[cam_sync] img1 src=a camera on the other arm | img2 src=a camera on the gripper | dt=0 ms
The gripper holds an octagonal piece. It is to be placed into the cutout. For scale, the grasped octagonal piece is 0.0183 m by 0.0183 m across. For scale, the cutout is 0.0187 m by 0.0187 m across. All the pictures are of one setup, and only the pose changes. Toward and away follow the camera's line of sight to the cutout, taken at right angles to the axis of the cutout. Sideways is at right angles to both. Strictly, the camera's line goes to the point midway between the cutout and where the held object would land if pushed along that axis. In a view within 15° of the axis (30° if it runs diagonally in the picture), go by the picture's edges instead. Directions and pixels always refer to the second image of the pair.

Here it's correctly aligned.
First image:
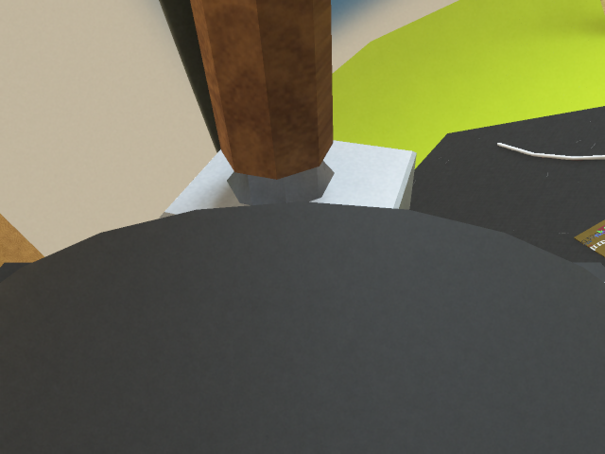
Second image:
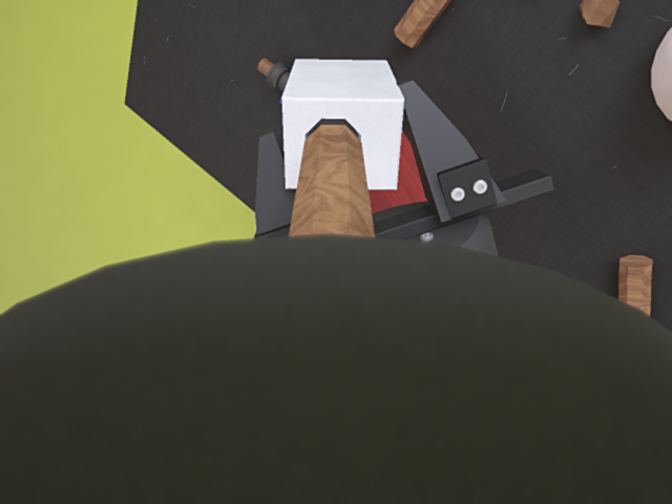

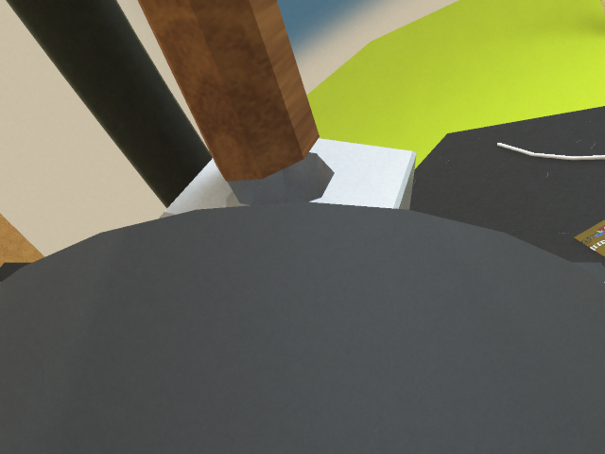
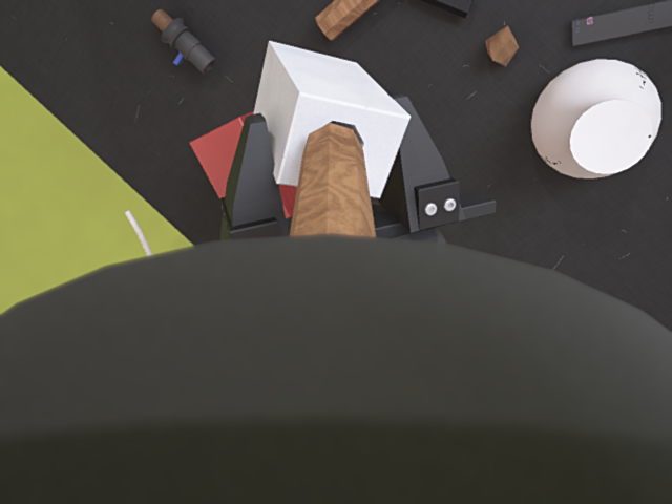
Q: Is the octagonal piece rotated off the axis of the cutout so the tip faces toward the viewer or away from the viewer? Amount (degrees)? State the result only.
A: Away, 11.5°
